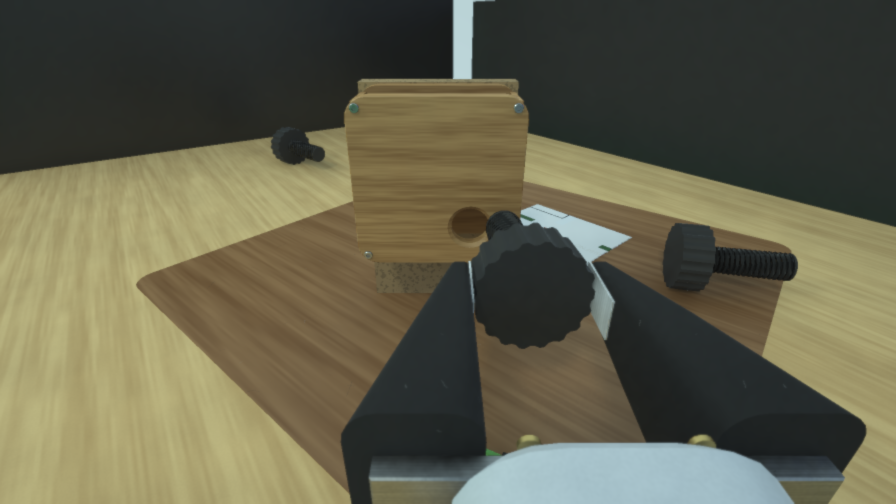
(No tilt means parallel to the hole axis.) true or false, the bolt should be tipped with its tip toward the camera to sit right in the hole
true
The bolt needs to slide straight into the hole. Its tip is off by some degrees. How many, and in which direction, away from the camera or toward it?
3 degrees, away from the camera.
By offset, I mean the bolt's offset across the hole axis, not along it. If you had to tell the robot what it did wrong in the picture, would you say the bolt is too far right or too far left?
I'd say it's too far right.
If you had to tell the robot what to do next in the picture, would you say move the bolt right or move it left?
I'd say move it left.
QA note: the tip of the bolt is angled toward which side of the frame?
Left
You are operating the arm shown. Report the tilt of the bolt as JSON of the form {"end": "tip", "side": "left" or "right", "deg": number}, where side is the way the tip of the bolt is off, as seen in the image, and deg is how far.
{"end": "tip", "side": "left", "deg": 3}
